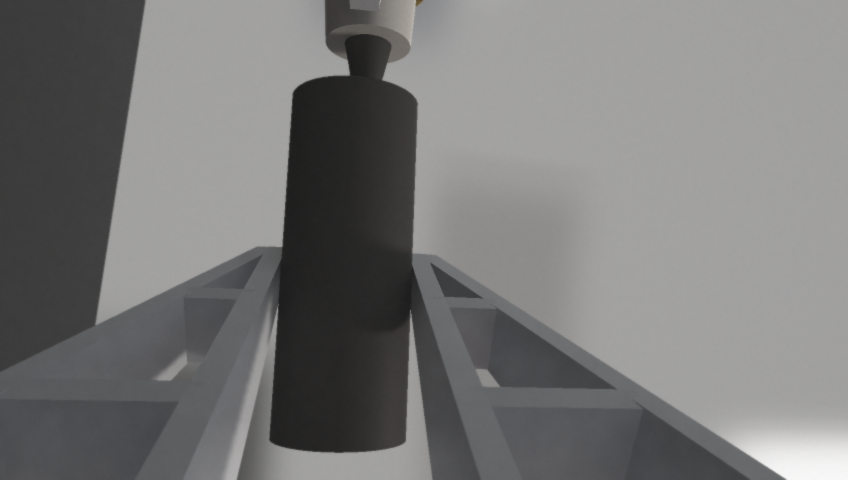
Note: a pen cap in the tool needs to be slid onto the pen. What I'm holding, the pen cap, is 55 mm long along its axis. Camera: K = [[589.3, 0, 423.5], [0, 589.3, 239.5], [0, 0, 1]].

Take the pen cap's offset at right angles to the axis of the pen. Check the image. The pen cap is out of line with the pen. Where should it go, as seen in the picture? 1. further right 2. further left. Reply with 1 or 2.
1
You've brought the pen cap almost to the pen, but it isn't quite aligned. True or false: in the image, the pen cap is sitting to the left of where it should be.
True
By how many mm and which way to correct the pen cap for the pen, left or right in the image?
1.6 mm right
